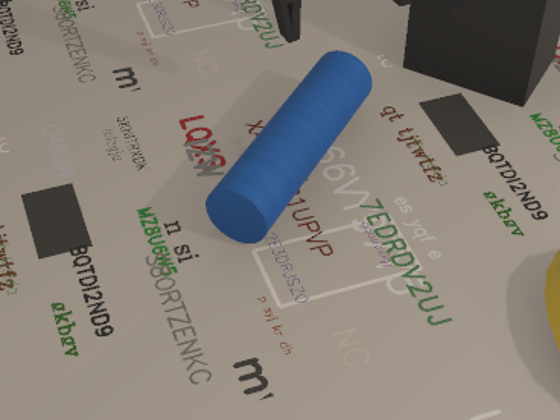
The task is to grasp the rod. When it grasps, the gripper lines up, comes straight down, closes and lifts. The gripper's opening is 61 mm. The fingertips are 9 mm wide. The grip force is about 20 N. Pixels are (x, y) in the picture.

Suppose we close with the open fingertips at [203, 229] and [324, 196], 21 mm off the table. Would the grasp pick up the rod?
No.
